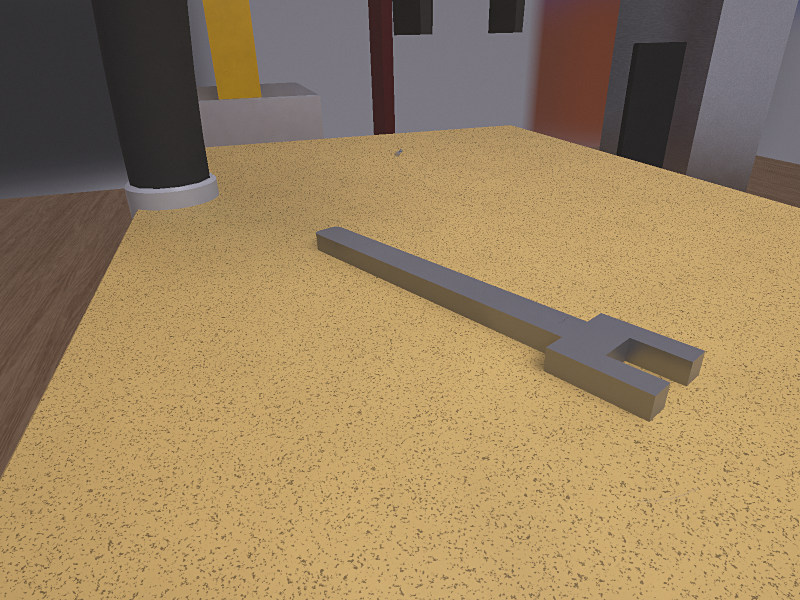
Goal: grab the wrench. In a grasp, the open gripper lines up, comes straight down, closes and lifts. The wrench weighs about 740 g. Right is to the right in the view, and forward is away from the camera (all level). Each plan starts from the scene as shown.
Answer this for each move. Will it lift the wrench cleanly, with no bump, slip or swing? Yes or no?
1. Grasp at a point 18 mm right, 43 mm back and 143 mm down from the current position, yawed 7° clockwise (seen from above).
Yes
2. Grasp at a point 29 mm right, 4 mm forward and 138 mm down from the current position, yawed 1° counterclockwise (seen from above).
No
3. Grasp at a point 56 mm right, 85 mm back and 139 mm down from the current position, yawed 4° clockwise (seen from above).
No
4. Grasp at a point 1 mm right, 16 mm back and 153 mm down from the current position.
No
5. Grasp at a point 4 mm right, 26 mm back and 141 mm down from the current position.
Yes
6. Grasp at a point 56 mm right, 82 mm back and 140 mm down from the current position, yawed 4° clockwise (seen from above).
No
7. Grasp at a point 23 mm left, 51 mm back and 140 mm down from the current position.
No
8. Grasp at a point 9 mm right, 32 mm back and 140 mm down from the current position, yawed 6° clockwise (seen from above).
Yes
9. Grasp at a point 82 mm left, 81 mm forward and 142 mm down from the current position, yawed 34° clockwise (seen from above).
No
